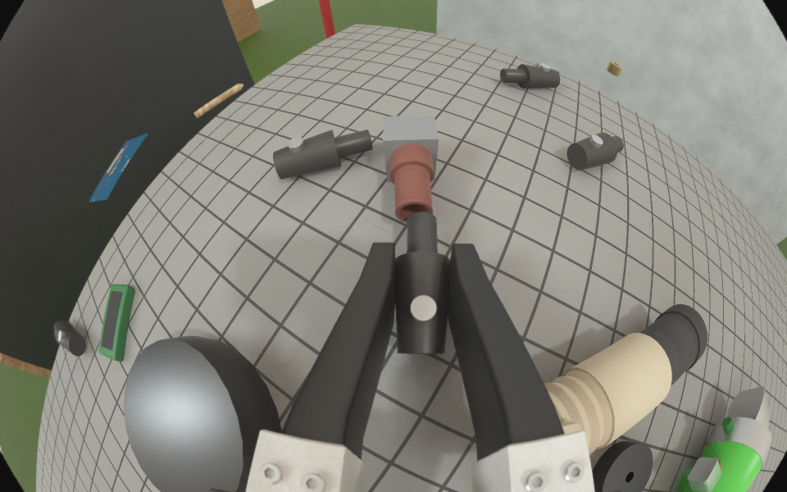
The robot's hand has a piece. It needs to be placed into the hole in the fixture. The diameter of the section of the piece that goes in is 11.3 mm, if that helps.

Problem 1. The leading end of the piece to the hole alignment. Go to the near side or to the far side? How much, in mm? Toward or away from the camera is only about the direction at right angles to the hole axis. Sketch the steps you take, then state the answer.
Tip at (422, 219), hole at (414, 212)
Gap along the axis ≈ 2.4 mm
Pushed straight in, it lands at (421, 213)
Its miss has a component of 1.4 px to the far side
Scale that way ≈ 1.42 px/mm
Offset = 1.4 / 1.42 = 1.0 mm
Final answer: 1.0 mm to the near side
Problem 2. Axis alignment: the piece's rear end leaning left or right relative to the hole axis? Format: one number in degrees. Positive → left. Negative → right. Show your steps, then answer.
Tip at (422, 219)
50 mm back along its center line: (421, 353)
If it were straight, that would be at (428, 353)
The difference has a component of 7.8 px left
At about 3.09 px/mm, that's 7.8 / 3.09 = 2.5 mm
Its rear end leans asin(2.5 / 50) = 3° that way, so its tip points right
Final answer: 3
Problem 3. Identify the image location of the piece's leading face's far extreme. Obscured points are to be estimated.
(422, 225)
